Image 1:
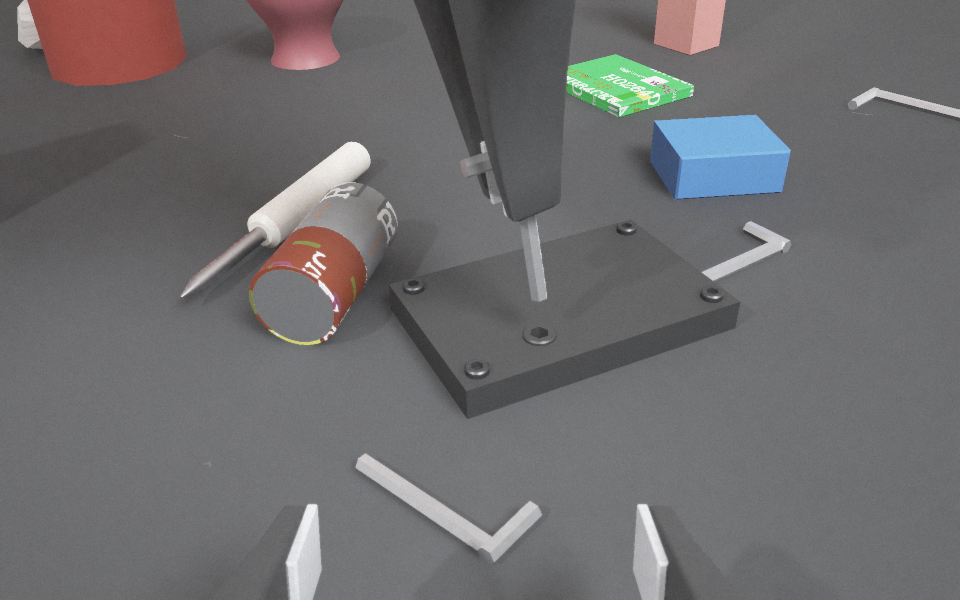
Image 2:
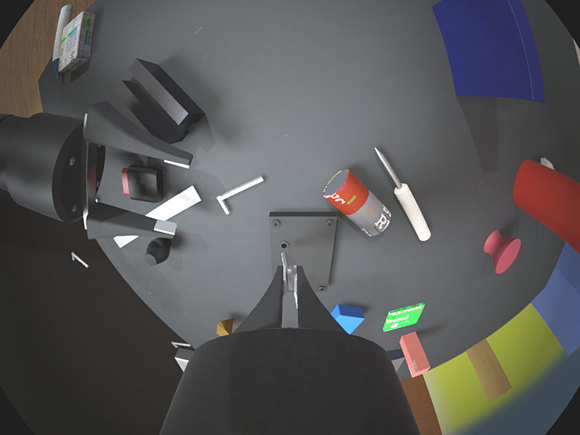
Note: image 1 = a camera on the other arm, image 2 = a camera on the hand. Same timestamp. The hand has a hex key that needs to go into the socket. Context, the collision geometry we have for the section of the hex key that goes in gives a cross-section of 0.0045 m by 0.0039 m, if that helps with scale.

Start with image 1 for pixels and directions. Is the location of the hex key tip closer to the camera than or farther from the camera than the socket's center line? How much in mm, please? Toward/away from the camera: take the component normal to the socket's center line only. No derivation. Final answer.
closer, 0.1 mm
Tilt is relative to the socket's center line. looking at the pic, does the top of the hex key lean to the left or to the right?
left
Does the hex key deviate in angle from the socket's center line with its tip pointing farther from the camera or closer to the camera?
closer
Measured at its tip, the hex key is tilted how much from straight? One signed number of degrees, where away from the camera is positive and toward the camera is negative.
-4°
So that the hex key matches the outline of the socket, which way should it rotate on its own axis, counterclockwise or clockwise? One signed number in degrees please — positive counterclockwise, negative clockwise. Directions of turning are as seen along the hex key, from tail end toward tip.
0
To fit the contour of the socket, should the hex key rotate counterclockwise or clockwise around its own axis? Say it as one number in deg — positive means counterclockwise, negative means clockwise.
0
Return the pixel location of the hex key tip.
(539, 298)
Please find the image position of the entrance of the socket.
(539, 332)
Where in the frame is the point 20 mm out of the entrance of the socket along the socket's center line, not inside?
(541, 267)
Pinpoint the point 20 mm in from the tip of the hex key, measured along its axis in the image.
(528, 226)
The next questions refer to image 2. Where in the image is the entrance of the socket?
(284, 246)
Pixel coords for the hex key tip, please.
(283, 253)
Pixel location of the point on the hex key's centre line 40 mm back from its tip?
(291, 286)
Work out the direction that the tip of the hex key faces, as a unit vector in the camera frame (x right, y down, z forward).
[-0.14, -0.36, 0.92]
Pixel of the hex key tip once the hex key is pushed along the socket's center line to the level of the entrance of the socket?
(284, 245)
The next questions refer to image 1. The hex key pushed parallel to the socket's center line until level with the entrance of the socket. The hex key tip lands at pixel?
(538, 332)
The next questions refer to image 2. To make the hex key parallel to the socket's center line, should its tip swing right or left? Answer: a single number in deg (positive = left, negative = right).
-8
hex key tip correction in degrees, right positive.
8
